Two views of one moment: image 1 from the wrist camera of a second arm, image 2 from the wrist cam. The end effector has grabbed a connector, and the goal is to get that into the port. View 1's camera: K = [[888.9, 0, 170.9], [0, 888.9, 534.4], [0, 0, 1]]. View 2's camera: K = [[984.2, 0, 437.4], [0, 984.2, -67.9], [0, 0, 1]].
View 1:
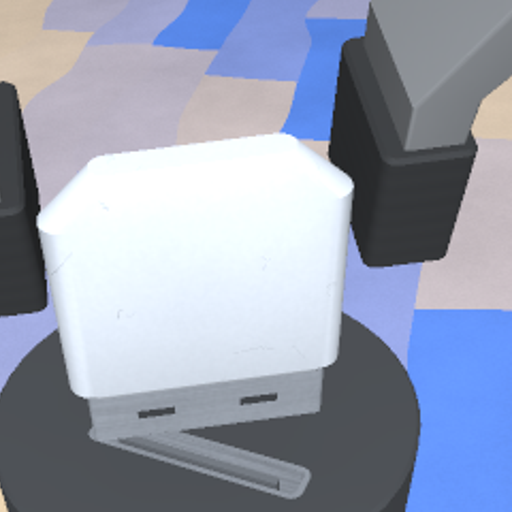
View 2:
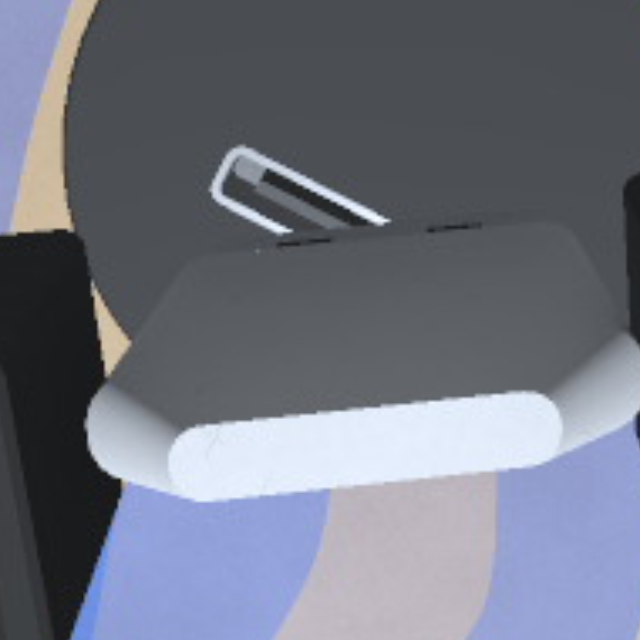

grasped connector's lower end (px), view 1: (206, 417)
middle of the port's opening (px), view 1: (196, 453)
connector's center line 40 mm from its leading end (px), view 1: (193, 171)
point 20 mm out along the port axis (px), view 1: (189, 353)
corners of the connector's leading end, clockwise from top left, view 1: (93, 421), (314, 392), (321, 412), (95, 443)
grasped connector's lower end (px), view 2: (382, 245)
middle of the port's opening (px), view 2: (366, 243)
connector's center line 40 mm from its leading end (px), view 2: (367, 429)
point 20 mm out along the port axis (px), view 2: (357, 308)
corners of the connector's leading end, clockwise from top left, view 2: (216, 239), (542, 206), (546, 251), (220, 284)
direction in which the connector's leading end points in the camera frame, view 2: [-0.03, 0.01, 1.00]
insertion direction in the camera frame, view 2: [-0.03, 0.01, 1.00]
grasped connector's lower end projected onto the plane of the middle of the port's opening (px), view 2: (383, 228)
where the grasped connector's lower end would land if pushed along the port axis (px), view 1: (208, 445)
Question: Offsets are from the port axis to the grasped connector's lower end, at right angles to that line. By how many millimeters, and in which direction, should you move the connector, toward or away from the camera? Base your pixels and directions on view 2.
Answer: 1.8 mm away from the camera
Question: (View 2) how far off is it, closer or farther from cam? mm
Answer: closer, 1.8 mm
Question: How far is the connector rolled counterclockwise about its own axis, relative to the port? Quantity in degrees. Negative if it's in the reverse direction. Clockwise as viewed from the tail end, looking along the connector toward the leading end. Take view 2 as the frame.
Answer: +33
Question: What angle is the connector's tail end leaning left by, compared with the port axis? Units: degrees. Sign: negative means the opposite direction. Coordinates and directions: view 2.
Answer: 0
